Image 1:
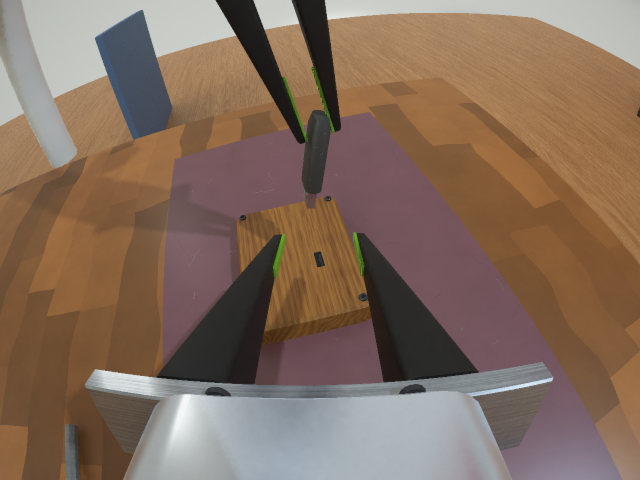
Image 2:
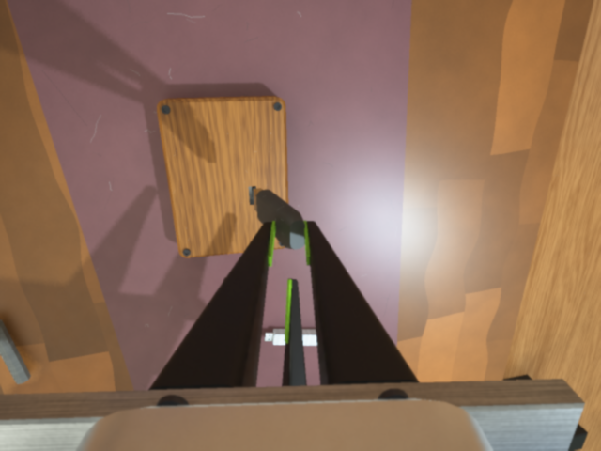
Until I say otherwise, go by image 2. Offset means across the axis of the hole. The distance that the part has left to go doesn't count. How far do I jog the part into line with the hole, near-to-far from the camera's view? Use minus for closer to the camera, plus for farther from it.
+9.5 mm

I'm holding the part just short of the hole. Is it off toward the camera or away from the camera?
It's off toward the camera.

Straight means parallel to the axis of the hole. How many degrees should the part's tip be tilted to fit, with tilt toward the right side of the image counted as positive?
13°

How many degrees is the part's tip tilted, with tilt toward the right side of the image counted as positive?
-13°

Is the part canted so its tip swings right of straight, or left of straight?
Left

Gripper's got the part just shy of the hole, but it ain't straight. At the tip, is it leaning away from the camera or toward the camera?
Toward
